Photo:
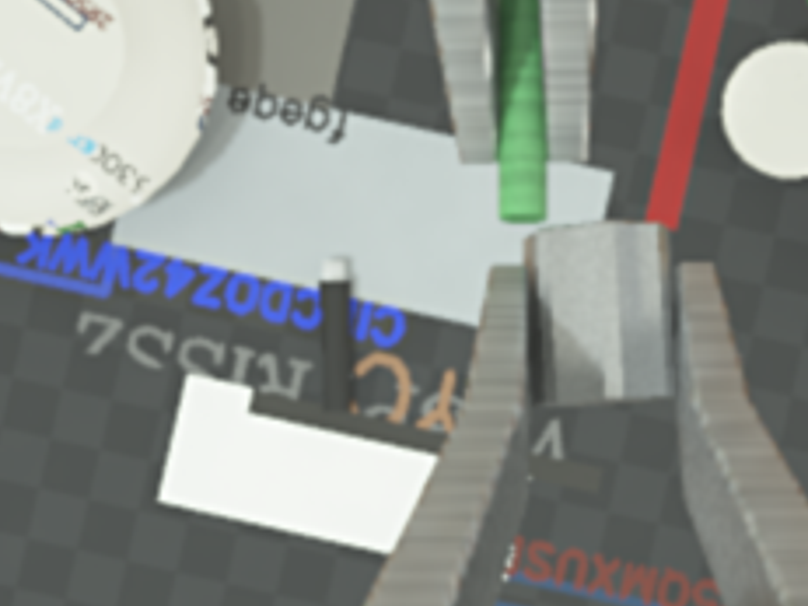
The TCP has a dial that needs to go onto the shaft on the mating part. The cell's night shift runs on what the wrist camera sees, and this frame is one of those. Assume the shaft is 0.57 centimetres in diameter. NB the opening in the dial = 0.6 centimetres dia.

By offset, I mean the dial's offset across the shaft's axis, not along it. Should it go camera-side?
Yes.
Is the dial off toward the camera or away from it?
away
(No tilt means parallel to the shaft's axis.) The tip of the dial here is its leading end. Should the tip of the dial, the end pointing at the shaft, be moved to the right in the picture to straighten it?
Yes
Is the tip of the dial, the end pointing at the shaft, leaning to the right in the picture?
No
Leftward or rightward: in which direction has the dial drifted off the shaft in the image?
Rightward
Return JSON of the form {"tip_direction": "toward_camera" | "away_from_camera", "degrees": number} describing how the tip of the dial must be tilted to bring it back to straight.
{"tip_direction": "away_from_camera", "degrees": 4}
